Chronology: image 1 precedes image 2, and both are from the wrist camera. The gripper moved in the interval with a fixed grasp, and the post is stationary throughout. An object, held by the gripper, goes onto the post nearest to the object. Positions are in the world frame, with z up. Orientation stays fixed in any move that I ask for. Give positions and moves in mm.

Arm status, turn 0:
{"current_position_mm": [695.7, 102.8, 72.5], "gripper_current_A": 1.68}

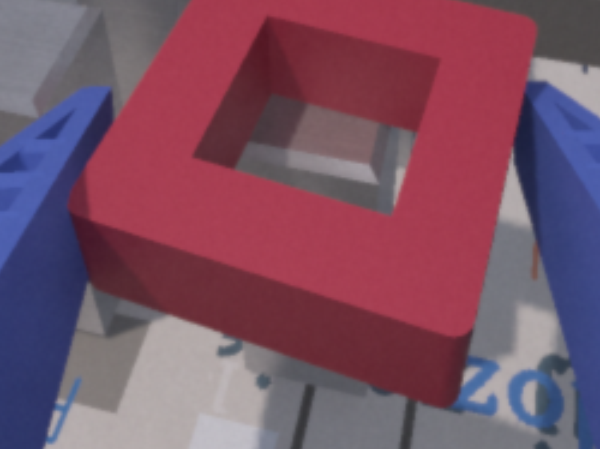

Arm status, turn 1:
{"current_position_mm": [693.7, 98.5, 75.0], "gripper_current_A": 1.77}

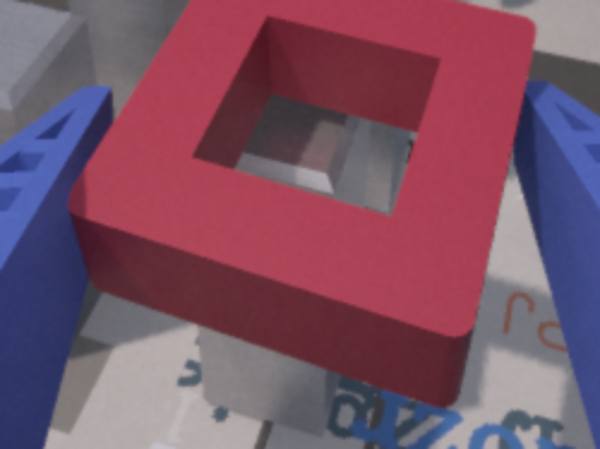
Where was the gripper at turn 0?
[695.7, 102.8, 72.5]

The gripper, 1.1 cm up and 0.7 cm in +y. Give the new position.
[693.7, 105.5, 86.0]

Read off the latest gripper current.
1.77 A
